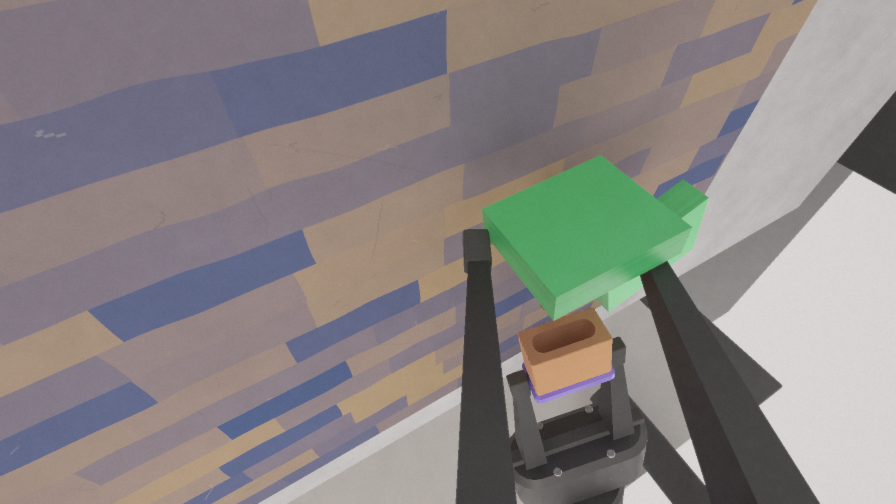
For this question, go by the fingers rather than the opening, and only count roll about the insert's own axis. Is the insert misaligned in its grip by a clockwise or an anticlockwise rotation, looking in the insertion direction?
Anticlockwise
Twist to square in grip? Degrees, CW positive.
+26°
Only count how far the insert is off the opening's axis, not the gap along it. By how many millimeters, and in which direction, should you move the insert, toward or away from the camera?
2 mm toward the camera
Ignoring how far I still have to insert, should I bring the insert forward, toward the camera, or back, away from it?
I should bring it forward.
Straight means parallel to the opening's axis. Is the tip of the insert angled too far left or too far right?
Too far left
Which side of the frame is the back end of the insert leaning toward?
Right
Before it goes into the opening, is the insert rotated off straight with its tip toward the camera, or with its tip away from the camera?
It's rotated with its tip away from the camera.
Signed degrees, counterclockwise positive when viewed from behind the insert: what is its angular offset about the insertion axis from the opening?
+12
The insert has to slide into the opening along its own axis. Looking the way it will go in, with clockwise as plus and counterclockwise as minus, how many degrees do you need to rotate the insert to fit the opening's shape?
+12°
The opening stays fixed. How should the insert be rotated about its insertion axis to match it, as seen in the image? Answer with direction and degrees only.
clockwise 12 degrees
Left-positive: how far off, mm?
-3 mm
